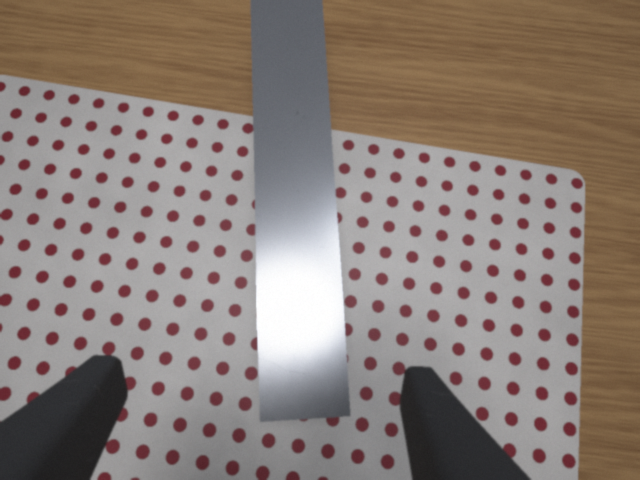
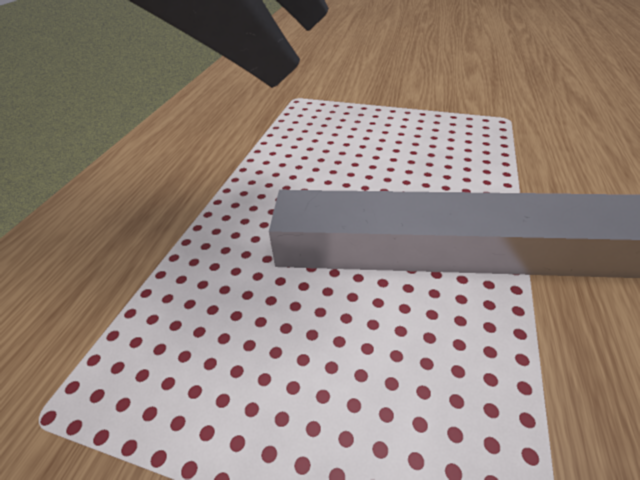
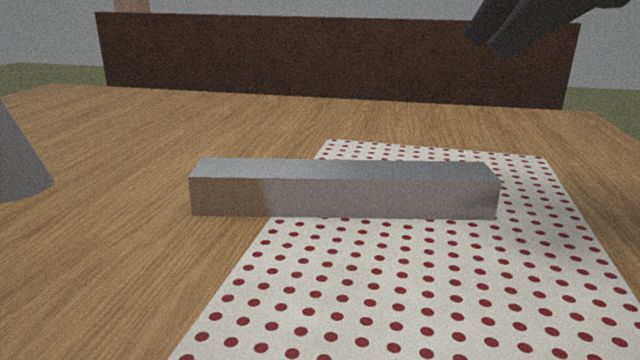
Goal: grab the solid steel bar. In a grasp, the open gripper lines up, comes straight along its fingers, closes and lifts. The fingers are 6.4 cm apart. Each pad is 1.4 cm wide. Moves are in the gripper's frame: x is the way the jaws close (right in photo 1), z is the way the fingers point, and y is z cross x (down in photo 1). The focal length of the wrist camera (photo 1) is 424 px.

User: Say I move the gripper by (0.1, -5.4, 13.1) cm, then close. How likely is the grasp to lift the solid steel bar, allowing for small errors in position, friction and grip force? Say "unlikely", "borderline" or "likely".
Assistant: unlikely

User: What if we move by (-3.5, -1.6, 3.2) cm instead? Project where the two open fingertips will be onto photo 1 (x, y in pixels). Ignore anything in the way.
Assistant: (38, 244) and (267, 253)

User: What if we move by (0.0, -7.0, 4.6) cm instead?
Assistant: (155, 36) and (406, 48)
